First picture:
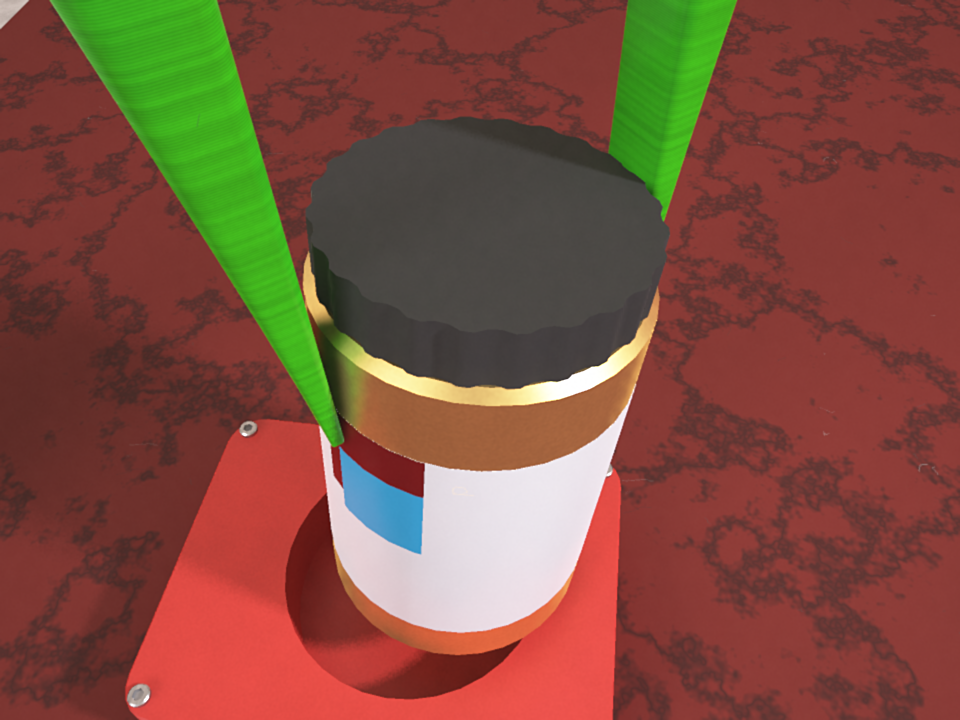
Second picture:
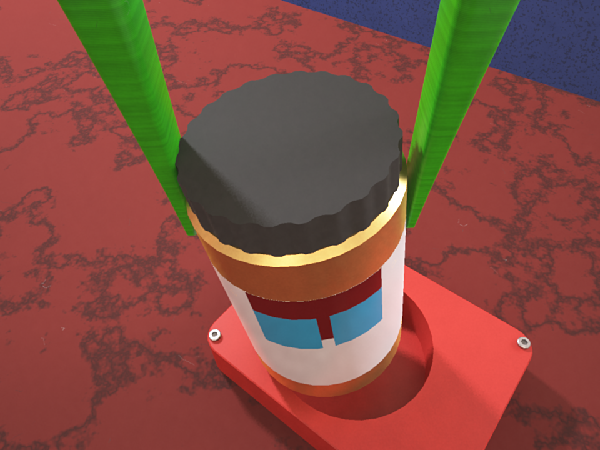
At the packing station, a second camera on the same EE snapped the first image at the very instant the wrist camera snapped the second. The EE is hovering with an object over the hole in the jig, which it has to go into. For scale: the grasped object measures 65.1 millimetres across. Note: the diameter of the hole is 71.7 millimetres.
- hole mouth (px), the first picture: (415, 563)
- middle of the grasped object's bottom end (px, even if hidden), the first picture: (456, 540)
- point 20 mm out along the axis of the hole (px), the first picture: (408, 529)
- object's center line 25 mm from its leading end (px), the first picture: (461, 487)
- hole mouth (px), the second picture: (352, 338)
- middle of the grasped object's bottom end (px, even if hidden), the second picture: (326, 325)
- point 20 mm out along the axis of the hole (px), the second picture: (355, 316)
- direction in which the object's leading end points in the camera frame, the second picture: [0.14, 0.63, 0.77]
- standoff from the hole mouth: 0.7 cm
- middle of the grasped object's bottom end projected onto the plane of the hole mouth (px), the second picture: (326, 333)
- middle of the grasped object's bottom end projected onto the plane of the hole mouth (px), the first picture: (457, 552)
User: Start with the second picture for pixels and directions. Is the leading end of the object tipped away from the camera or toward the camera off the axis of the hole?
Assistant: away
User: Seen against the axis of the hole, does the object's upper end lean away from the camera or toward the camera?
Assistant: toward
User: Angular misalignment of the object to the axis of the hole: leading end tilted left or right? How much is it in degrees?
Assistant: 6.7° right
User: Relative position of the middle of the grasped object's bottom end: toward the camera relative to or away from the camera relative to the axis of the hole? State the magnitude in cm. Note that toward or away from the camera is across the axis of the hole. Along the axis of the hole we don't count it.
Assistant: 0.1 cm away
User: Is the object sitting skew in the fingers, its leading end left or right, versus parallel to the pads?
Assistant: right
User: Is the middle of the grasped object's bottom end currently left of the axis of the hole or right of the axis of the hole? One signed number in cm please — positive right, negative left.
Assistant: -1.2
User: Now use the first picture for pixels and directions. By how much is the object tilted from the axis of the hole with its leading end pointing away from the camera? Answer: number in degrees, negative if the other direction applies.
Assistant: -3.0
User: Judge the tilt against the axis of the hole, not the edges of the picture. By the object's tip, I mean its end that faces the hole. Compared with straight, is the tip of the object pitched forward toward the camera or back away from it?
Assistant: The tip is pitched forward toward the camera.
